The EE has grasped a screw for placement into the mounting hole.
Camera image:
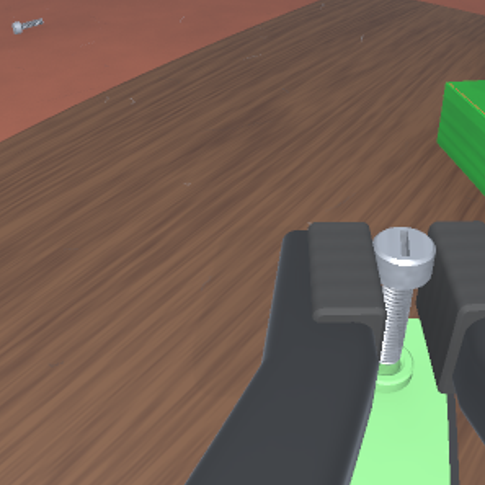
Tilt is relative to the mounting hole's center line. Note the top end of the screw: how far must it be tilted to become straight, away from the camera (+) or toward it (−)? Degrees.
-3°
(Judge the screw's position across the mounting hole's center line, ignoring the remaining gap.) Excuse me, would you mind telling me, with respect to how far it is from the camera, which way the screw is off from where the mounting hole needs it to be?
Too near the camera
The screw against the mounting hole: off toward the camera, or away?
toward the camera
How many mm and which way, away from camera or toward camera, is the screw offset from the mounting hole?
3.6 mm toward the camera.
